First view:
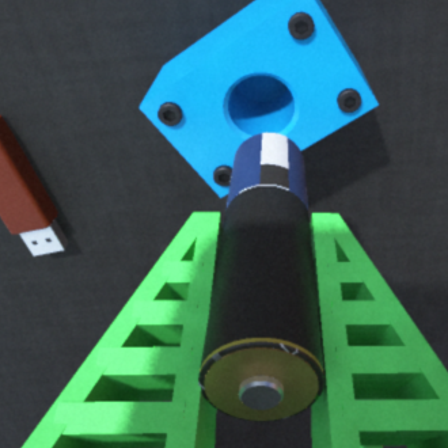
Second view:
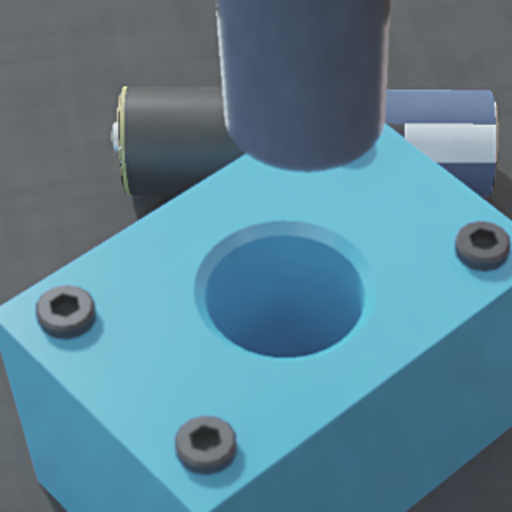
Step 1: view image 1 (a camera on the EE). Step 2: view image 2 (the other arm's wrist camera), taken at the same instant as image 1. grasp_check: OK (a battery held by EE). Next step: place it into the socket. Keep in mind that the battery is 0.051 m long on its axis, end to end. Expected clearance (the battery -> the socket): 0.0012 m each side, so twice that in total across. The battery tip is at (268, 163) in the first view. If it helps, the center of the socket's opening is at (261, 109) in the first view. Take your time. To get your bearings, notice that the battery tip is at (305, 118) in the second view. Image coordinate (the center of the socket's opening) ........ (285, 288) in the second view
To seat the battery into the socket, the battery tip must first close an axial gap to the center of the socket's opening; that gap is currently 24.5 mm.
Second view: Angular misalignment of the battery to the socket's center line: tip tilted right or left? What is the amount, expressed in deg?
right, 1°
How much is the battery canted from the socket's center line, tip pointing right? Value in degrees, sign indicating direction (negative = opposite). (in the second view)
1
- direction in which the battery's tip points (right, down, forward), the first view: [-0.01, -0.50, 0.86]
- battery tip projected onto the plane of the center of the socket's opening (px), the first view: (269, 113)
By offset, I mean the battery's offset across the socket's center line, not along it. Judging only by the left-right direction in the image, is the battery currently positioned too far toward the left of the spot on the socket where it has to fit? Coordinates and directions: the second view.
No
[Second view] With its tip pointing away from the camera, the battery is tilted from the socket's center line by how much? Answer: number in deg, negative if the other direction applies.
0
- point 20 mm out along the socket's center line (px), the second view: (283, 147)
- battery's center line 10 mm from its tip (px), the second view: (304, 28)
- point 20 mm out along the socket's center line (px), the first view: (259, 147)
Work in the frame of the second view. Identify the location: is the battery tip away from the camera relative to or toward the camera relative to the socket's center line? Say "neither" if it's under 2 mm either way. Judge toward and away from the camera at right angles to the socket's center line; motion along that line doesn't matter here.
neither
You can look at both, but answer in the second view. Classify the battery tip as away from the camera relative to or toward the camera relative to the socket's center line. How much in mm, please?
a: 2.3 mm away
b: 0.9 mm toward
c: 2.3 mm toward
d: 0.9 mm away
b
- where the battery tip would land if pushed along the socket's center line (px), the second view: (305, 294)
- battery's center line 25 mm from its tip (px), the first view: (266, 242)
